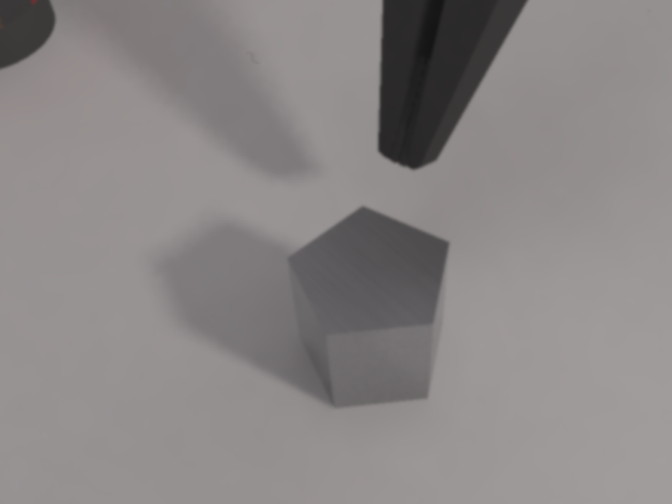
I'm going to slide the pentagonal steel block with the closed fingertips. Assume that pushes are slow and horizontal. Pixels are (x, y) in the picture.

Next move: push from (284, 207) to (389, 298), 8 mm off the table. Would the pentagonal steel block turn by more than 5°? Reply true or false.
true
